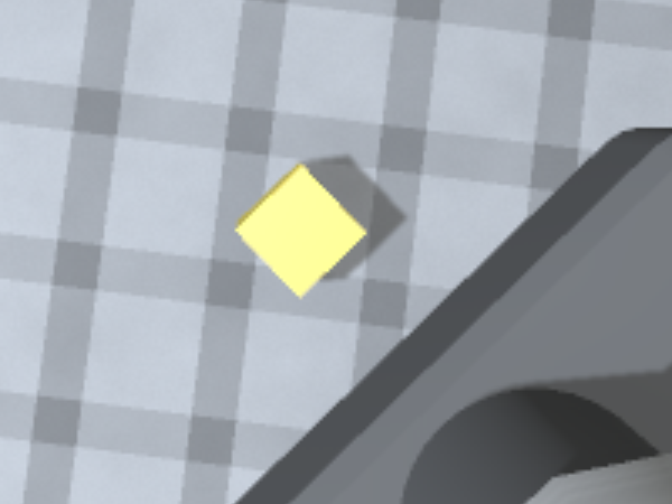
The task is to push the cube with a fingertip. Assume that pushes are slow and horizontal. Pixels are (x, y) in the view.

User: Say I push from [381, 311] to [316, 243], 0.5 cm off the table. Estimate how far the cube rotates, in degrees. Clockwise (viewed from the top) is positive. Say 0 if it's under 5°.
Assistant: 0
